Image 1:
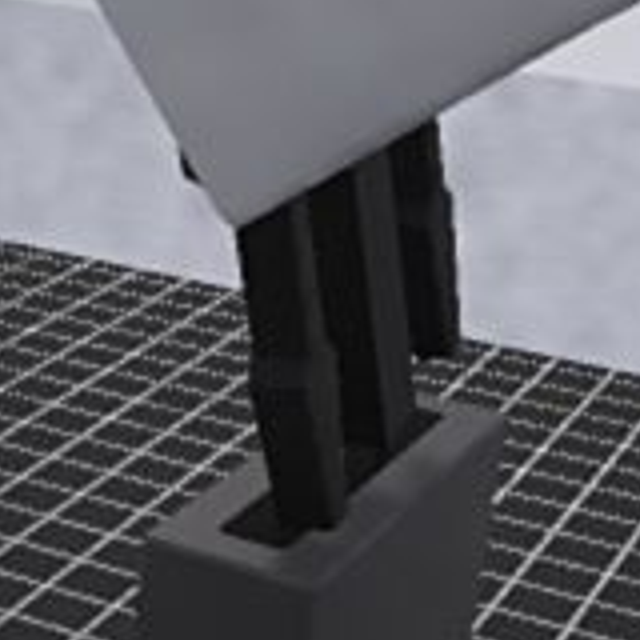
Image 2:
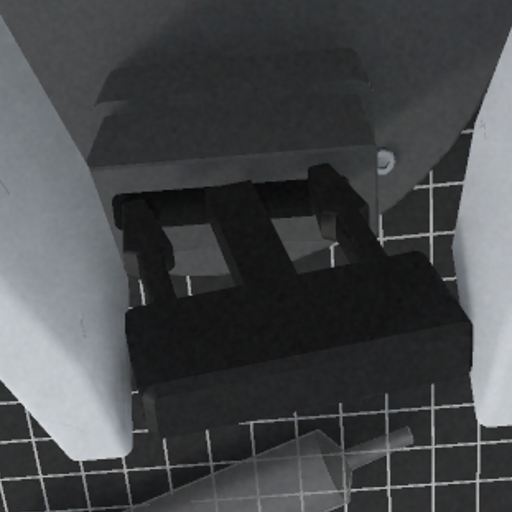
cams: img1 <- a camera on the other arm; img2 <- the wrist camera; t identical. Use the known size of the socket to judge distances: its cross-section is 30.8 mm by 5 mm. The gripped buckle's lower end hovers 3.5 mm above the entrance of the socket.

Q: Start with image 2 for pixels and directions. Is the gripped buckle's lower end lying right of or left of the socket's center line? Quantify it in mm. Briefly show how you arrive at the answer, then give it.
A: Leading end at (228, 196), socket at (230, 203)
Gap along the axis ≈ 3.5 mm
Pushed straight in, it lands at (228, 188)
Its miss has a component of 2.6 px left
Scale that way ≈ 7.74 px/mm
Offset = 2.6 / 7.74 = 0.3 mm
=> 0.3 mm left
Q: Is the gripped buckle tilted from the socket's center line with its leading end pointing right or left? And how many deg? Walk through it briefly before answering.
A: Leading end at (228, 196)
30 mm back along its center line: (286, 326)
If it were straight, that would be at (223, 291)
The difference has a component of 64.7 px right
At about 9.56 px/mm, that's 64.7 / 9.56 = 6.8 mm
Its back end leans asin(6.8 / 30) = 13° that way, so its leading end points left
=> 13° left
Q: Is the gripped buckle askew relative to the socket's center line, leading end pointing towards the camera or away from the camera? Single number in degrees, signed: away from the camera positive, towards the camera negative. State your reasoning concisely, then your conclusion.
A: Leading end at (228, 196)
30 mm back along its center line: (286, 326)
If it were straight, that would be at (223, 291)
The difference has a component of 37.1 px away from the camera
At about 8.82 px/mm, that's 37.1 / 8.82 = 4.2 mm
Its back end leans asin(4.2 / 30) = 8° that way, so its leading end points towards the camera
=> -8
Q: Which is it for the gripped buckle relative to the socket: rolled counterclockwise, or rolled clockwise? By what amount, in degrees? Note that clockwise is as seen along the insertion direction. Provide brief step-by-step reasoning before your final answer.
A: Across its leading end, its midline runs from (123, 217) to (331, 176)
Matched to the socket, that would run from (123, 214) to (331, 179)
So it's rolled about 2° counterclockwise
=> 2° counterclockwise
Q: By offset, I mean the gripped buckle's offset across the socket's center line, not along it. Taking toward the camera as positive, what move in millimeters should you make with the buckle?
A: -2.1 mm
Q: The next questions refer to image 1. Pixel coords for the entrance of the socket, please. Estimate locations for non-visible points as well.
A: (339, 468)
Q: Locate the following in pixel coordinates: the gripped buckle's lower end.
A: (374, 429)
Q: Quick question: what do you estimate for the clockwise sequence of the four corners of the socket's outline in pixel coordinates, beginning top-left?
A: (213, 531), (384, 399), (448, 414), (284, 552)
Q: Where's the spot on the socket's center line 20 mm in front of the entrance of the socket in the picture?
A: (376, 193)
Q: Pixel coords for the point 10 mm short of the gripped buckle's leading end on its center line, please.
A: (358, 299)
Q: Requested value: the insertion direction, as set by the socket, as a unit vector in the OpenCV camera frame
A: [-0.03, 0.93, 0.36]
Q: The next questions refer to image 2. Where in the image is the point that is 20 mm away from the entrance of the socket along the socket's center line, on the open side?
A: (228, 261)
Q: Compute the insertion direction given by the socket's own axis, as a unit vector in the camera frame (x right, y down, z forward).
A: [0.06, -0.52, 0.85]
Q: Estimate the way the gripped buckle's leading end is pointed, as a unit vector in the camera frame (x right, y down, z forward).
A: [-0.16, -0.63, 0.76]
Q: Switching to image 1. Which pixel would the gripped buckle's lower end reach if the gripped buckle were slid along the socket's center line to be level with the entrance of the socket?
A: (368, 475)
